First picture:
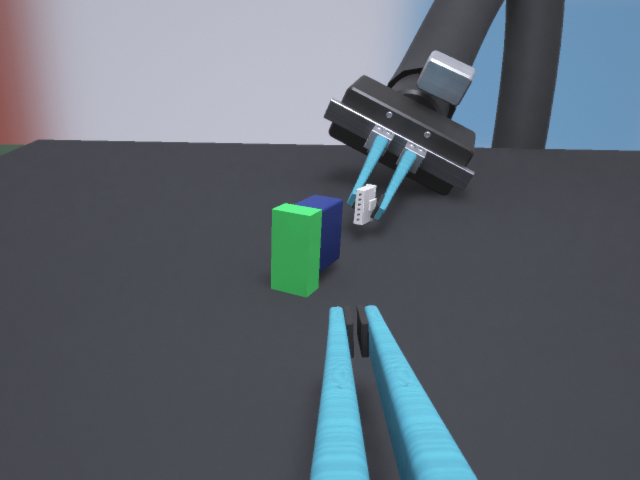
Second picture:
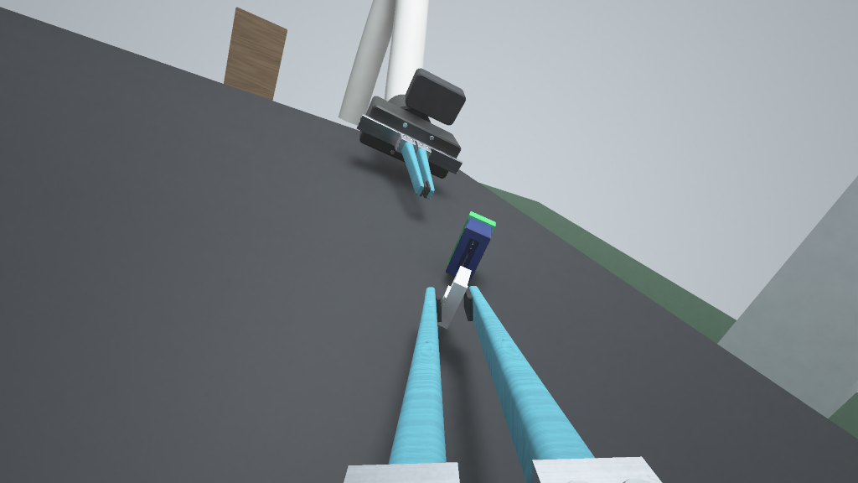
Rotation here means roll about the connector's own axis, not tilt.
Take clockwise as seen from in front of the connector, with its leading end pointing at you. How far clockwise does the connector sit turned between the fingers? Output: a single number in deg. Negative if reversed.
-23

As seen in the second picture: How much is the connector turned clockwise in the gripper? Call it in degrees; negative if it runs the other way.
23
